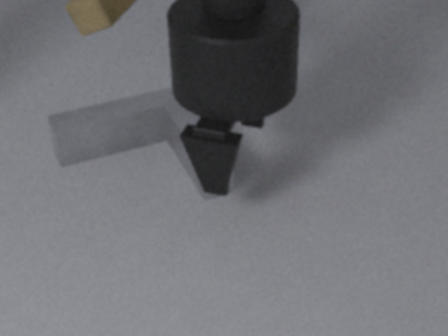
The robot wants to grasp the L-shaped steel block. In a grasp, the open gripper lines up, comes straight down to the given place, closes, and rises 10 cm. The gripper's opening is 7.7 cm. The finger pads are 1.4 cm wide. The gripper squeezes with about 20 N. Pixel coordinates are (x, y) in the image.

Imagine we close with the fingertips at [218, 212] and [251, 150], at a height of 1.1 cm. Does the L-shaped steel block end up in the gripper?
No
